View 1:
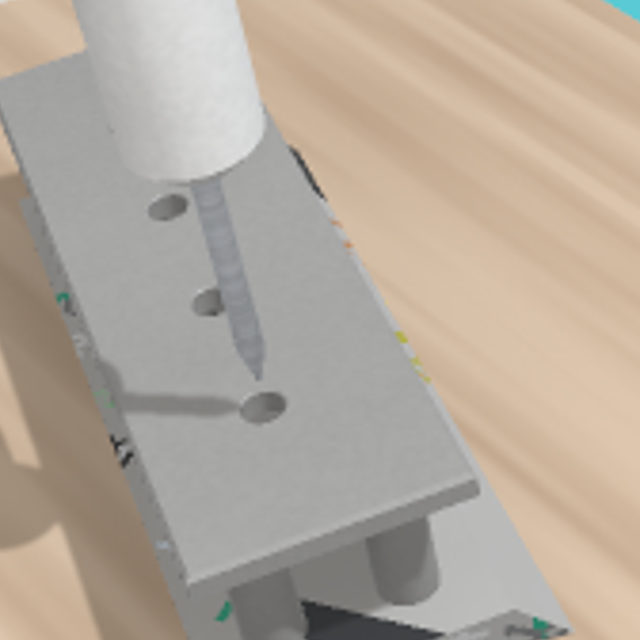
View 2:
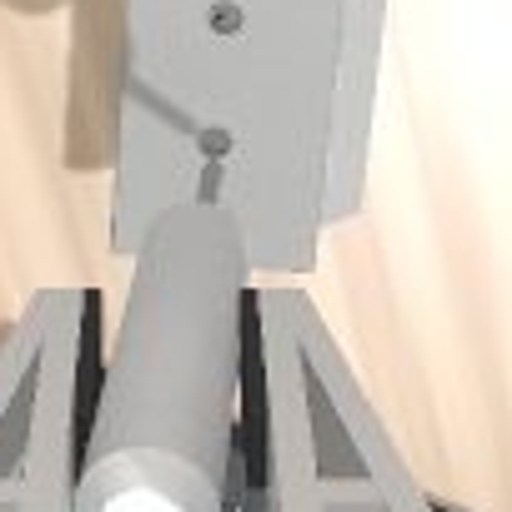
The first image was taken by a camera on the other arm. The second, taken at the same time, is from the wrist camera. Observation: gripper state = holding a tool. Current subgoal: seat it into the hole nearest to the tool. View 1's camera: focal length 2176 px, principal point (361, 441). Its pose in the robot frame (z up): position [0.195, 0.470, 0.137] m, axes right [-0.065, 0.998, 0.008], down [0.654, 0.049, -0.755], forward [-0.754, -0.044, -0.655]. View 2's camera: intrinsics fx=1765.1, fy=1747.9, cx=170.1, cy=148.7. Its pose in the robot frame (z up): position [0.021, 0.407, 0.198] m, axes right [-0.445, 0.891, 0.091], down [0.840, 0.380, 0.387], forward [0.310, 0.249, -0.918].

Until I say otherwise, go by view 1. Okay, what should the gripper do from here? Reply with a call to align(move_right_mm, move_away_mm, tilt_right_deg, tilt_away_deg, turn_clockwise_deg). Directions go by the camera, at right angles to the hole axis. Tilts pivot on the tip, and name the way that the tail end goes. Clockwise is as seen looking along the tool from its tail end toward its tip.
align(-0.3, 0.4, 0, 0, 0)

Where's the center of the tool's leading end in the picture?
(259, 380)

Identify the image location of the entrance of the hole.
(262, 406)

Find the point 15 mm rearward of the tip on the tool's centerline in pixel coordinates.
(214, 217)

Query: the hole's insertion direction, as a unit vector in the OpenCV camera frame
[0.16, 0.71, 0.69]

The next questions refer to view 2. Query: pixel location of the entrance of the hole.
(214, 142)

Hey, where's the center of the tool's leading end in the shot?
(214, 158)

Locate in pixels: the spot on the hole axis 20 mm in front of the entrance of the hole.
(199, 224)

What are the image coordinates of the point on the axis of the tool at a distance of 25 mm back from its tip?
(193, 266)

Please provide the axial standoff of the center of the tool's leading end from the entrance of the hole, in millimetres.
3

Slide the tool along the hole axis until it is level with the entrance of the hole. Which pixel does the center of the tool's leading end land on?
(216, 147)

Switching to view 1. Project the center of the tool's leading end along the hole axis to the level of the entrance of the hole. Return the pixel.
(267, 409)

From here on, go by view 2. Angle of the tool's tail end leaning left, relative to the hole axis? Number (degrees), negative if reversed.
0

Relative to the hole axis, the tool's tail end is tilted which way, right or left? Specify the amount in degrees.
0°

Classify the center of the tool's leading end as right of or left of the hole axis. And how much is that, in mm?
0 mm
